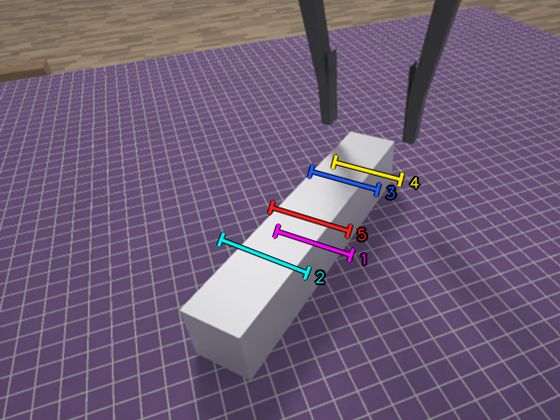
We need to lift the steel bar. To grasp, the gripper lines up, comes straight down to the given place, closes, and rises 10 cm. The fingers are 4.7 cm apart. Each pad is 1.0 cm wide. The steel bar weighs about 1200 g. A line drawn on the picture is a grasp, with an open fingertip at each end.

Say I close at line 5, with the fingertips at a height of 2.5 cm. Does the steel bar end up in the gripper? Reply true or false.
true
